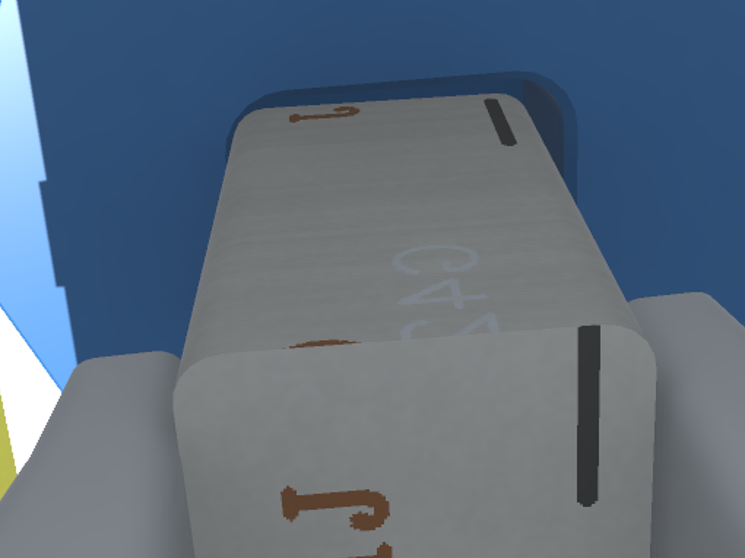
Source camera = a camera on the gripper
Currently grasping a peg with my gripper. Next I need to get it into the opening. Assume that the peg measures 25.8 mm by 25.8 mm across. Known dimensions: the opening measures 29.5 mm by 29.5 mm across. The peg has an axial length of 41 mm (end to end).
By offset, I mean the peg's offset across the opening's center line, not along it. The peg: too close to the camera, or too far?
Too close

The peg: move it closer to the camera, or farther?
Farther

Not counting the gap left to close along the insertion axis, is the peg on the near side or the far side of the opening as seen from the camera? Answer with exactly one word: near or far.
near

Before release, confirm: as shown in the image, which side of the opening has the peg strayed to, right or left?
Left

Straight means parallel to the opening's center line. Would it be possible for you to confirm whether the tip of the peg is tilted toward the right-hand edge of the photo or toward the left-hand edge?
It is tilted toward the right-hand edge.
